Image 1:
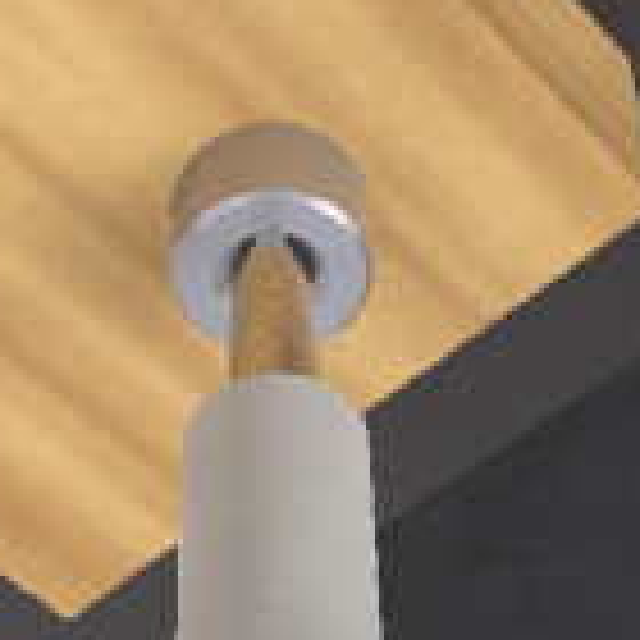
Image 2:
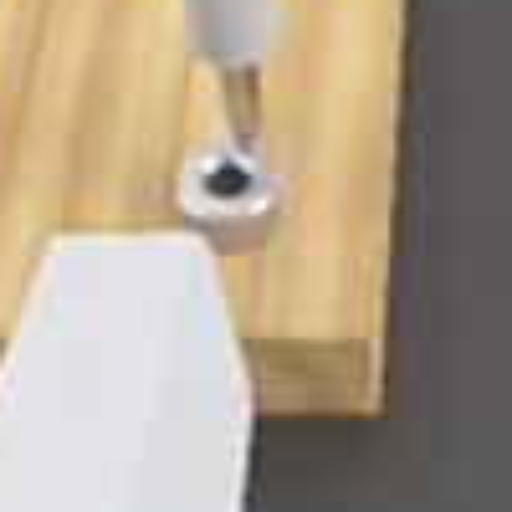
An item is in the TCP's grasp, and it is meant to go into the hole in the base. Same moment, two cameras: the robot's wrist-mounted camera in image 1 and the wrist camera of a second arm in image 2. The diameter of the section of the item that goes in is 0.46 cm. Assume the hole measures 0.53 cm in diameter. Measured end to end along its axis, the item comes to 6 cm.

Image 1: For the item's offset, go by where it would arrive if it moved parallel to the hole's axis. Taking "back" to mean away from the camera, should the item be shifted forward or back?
back

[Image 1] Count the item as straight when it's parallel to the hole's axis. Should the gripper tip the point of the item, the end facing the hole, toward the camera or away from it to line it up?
Toward the camera

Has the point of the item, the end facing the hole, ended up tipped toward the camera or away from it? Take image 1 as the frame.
Away from it
